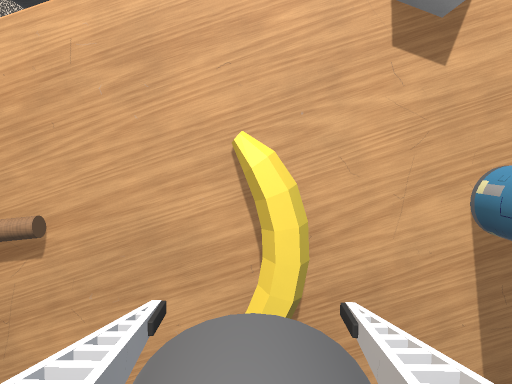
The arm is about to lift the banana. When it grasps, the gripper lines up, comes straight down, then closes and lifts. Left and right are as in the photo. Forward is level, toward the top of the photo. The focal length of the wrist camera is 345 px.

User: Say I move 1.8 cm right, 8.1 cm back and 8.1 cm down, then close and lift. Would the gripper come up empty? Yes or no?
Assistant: Yes

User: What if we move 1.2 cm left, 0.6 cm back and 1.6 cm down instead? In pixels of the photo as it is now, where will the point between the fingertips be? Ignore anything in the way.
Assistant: (229, 305)

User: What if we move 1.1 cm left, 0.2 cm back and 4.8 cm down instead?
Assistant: (235, 277)

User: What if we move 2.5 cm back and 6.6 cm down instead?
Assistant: (253, 301)
